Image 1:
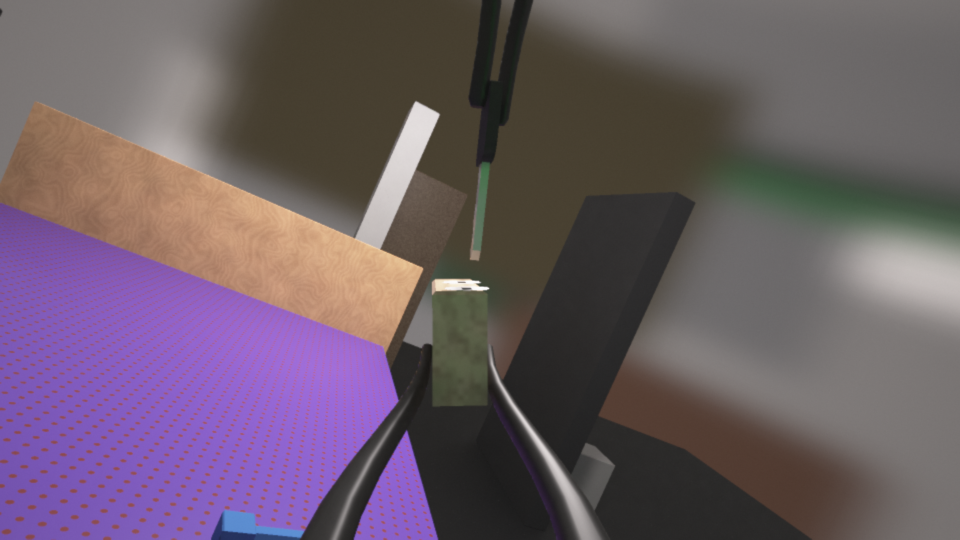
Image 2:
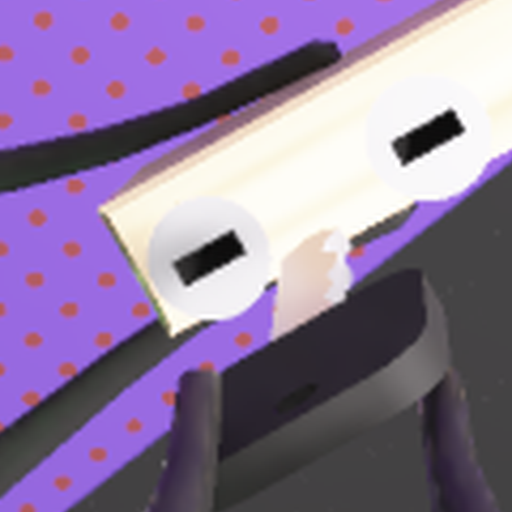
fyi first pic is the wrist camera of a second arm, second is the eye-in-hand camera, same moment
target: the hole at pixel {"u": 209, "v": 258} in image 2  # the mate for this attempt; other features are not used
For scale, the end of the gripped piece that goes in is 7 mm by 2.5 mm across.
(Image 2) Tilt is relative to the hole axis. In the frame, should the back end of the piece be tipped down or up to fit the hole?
up
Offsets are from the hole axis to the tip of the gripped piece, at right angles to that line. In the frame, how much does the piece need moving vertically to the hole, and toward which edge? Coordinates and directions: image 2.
3.1 mm, toward the bottom edge
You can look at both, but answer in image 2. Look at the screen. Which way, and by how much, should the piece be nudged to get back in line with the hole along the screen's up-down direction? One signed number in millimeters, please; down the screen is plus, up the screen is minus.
+3.1 mm
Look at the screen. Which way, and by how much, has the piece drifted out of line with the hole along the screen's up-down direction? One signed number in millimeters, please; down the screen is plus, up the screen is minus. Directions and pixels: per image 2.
-3.1 mm
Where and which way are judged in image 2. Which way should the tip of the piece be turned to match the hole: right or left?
Right
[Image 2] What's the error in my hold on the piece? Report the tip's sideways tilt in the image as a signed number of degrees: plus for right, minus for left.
-3.3°
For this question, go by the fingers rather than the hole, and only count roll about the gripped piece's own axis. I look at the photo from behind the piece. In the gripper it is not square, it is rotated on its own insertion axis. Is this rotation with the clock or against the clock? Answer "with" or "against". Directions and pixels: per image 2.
against
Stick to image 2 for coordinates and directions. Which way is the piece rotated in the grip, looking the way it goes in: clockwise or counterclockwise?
counterclockwise
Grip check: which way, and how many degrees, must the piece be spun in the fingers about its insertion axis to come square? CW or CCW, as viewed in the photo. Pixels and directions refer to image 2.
CW 30.4°
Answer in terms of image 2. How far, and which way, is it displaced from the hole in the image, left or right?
11.9 mm right
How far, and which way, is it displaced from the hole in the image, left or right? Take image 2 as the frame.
11.9 mm right
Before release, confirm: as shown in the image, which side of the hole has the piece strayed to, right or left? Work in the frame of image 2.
Right
